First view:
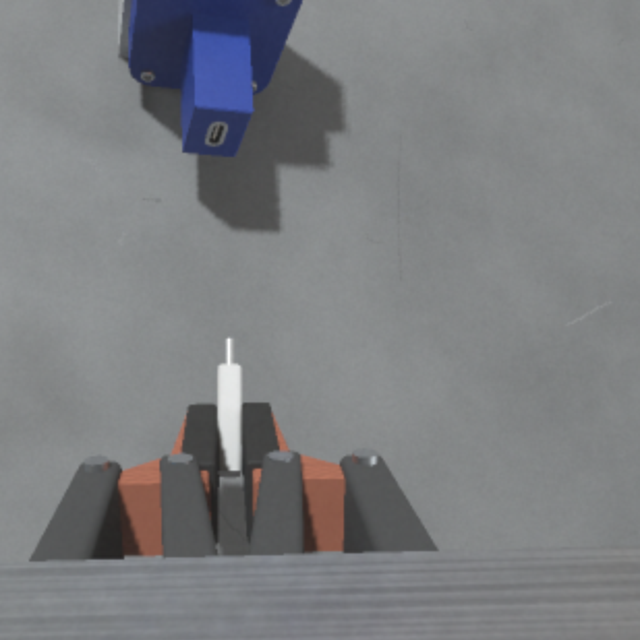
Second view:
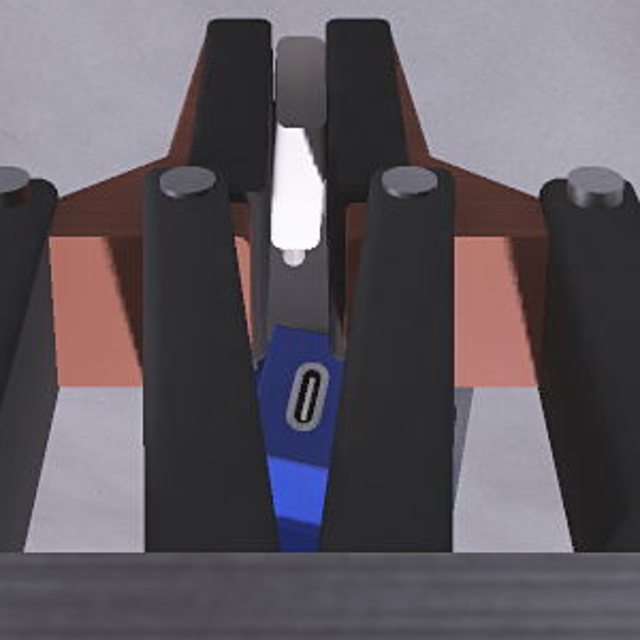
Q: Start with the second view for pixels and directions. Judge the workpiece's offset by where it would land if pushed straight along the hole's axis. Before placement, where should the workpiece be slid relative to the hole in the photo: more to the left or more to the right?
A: It should be slid more to the right.

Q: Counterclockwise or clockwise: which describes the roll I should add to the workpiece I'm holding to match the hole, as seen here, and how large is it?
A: Clockwise, 12.7°.

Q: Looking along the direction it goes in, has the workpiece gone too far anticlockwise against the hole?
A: Yes

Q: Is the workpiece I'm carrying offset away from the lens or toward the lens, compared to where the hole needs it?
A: It's offset toward the lens.

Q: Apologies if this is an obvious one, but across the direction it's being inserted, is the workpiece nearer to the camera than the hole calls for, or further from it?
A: nearer

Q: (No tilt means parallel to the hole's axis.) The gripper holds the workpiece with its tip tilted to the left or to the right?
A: The tip is tilted to the left.
